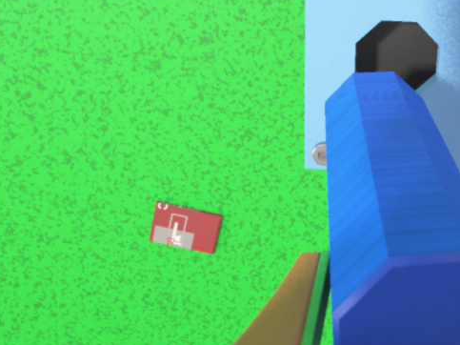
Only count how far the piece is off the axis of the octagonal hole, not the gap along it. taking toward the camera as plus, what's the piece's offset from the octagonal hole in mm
-3 mm
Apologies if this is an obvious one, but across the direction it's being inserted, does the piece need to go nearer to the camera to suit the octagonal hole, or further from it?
nearer
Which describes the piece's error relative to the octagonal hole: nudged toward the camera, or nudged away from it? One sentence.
It's nudged away from the camera.
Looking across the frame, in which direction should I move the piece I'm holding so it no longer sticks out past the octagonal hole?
To the right.
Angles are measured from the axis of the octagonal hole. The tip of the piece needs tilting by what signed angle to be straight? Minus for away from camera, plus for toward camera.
+4°
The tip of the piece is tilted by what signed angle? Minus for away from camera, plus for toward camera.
-4°
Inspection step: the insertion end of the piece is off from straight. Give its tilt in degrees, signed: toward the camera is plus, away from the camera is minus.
-4°
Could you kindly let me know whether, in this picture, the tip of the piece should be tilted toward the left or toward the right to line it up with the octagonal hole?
The tip should be tilted toward the right.
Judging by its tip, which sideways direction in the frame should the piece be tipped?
Right
